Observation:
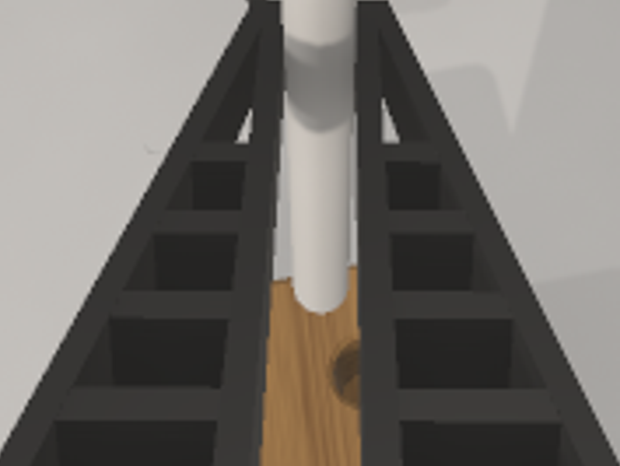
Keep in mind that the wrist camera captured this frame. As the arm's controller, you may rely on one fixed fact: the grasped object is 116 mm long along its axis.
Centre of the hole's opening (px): (363, 369)
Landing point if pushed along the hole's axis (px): (341, 372)
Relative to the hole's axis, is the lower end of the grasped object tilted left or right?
Left
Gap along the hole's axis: 37.0 mm
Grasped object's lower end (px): (320, 283)
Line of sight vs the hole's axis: 21°
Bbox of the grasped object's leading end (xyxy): [293, 255, 348, 313]
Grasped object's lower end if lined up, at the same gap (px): (345, 280)
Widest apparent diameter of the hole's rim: 68 px
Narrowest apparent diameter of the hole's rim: 61 px
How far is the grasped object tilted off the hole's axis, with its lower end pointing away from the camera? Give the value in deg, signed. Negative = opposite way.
+2
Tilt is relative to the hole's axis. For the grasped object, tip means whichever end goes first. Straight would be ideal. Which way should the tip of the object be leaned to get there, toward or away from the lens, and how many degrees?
Toward the lens, 2°
